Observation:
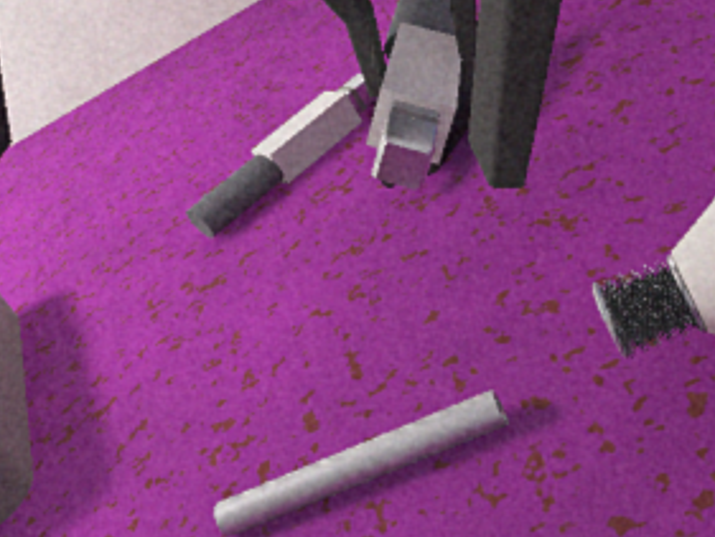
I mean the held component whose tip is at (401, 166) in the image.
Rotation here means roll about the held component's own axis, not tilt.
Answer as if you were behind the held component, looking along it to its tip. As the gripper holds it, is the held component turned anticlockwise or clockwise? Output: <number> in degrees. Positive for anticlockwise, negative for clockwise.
25.4
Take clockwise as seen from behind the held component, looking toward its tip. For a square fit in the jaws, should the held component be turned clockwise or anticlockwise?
Clockwise
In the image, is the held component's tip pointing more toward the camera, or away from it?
Toward
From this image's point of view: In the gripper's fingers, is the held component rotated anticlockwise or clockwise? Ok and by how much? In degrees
Clockwise, 25.4°
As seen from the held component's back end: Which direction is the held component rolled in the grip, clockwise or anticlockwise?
Anticlockwise
